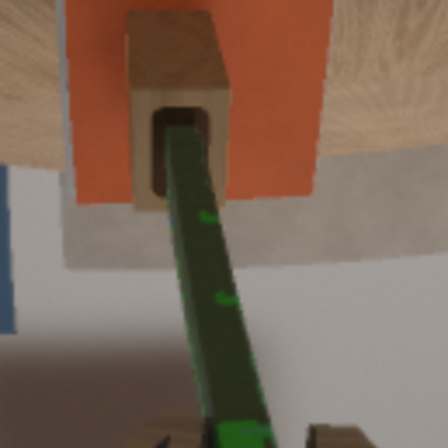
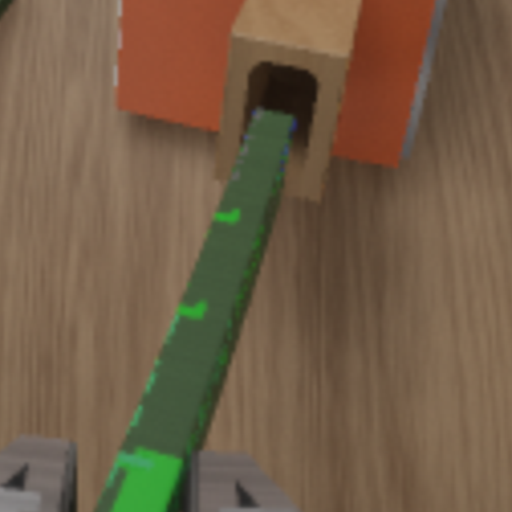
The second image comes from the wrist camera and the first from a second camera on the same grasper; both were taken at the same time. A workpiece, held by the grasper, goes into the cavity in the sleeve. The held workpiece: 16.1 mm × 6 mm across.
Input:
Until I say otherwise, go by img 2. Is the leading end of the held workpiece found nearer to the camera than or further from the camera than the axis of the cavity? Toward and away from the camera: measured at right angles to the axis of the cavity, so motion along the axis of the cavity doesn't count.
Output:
further
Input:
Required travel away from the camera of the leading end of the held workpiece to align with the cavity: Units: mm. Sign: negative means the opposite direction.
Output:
-2
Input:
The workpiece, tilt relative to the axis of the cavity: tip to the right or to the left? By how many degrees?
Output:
0 degrees
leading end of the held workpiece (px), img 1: (182, 163)
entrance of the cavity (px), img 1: (180, 154)
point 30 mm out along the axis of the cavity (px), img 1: (198, 264)
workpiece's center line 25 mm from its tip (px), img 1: (199, 258)
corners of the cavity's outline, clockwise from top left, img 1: (150, 106), (210, 105), (207, 197), (151, 199)
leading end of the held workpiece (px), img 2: (268, 156)
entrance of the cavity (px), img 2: (277, 122)
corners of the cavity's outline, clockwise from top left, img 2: (251, 58), (321, 71), (301, 182), (236, 168)
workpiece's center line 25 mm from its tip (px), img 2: (231, 265)
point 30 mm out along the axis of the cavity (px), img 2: (235, 247)
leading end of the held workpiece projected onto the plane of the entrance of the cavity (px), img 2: (275, 134)
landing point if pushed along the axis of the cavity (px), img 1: (179, 144)
